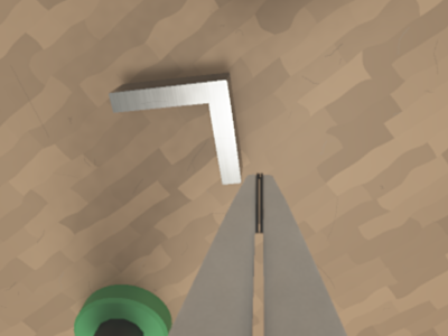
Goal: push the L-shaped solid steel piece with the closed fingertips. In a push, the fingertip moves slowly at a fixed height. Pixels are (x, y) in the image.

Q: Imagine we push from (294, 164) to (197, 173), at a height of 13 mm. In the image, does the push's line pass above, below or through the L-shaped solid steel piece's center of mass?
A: Below it

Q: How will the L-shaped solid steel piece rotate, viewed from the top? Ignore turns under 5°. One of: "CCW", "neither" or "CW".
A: CW
